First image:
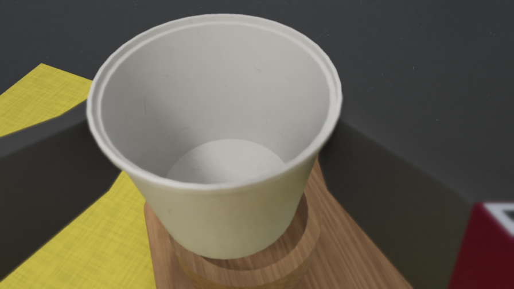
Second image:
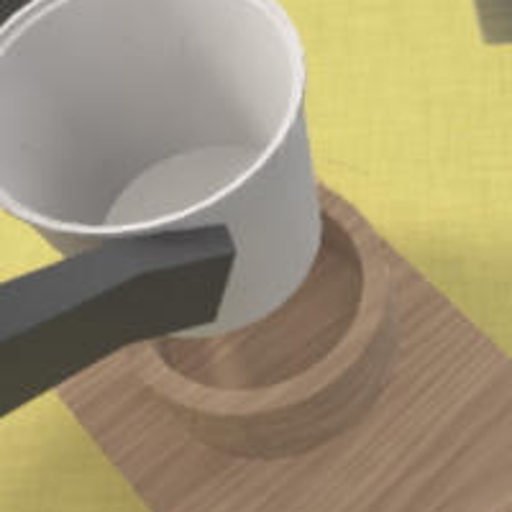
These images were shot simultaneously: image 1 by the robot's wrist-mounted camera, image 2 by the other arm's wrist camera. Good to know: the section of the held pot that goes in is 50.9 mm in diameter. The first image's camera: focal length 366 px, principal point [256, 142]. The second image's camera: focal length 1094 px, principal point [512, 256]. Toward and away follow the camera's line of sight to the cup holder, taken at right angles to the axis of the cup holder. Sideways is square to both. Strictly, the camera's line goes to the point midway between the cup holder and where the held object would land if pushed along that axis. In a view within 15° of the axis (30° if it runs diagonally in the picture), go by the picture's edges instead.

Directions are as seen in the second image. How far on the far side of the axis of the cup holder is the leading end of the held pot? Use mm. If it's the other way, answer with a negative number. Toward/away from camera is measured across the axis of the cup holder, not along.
+5.5

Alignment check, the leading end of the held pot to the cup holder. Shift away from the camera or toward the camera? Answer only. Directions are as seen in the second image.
Toward

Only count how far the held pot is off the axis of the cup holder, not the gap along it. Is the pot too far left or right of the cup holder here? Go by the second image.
left

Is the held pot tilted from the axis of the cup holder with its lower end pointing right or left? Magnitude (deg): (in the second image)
0 degrees

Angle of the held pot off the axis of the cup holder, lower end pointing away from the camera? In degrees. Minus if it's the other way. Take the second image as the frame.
0
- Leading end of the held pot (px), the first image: [228, 191]
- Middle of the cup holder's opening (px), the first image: [244, 207]
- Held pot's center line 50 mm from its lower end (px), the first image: [217, 92]
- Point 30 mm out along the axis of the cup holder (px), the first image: [242, 165]
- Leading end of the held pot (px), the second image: [208, 236]
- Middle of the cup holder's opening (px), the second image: [252, 288]
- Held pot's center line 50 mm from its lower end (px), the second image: [137, 96]
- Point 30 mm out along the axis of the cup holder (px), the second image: [220, 221]
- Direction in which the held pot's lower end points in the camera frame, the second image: [0.03, 0.50, 0.86]
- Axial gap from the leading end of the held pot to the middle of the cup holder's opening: 19.1 mm
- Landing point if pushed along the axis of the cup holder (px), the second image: [229, 277]
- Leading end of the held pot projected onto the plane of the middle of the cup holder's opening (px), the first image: [231, 216]
